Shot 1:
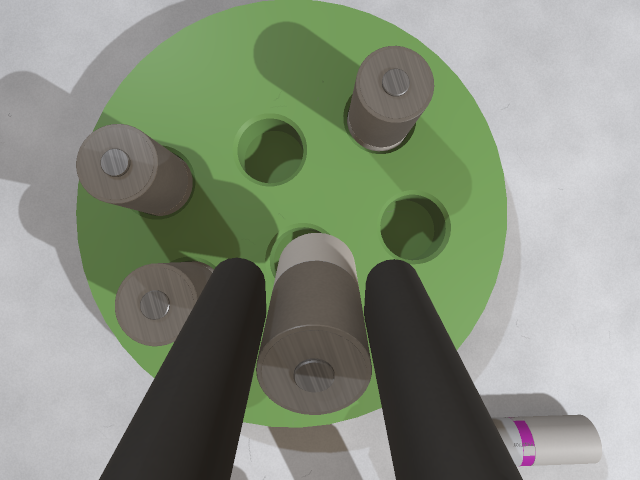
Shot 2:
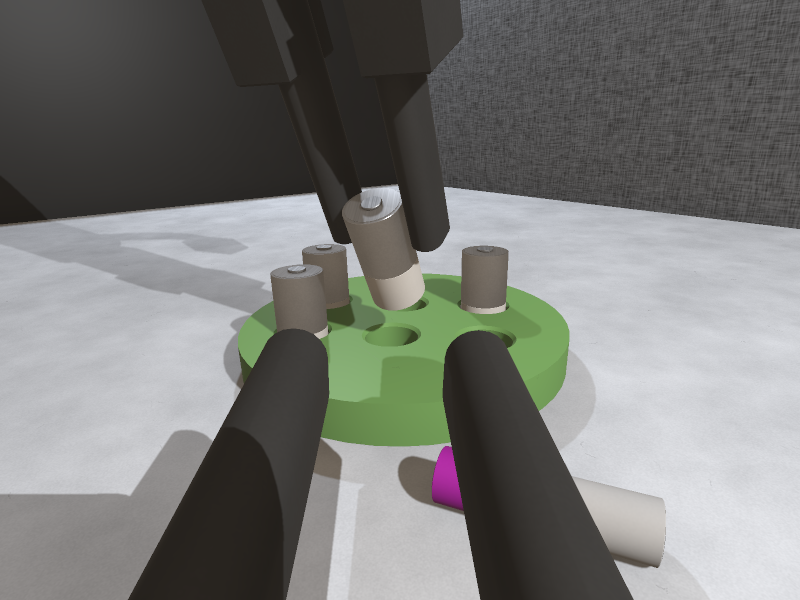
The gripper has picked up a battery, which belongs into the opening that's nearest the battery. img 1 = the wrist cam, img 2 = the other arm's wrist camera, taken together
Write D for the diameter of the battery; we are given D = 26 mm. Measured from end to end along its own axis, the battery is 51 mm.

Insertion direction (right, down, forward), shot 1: [-0.02, 0.06, 1.00]
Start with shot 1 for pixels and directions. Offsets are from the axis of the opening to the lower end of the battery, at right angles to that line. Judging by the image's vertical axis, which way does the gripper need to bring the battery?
Up
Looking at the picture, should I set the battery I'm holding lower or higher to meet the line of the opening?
higher
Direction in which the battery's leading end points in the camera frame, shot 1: [-0.01, -0.40, 0.92]
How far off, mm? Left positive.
-5.6 mm
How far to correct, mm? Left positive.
5.6 mm
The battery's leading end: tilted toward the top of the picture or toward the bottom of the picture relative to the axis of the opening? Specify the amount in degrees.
27° up
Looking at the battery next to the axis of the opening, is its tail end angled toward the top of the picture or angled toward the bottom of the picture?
Down
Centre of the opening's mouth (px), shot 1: (302, 260)
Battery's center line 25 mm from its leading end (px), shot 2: (386, 251)
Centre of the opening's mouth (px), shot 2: (391, 333)
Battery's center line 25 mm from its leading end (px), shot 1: (315, 309)
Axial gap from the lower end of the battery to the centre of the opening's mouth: 24.1 mm
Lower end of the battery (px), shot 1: (316, 267)
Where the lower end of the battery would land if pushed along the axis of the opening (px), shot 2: (399, 337)
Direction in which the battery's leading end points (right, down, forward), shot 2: [0.22, 0.70, 0.68]
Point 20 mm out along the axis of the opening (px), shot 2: (390, 296)
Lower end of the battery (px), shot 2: (398, 291)
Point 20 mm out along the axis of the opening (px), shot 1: (300, 261)
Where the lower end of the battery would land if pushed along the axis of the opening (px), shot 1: (317, 265)
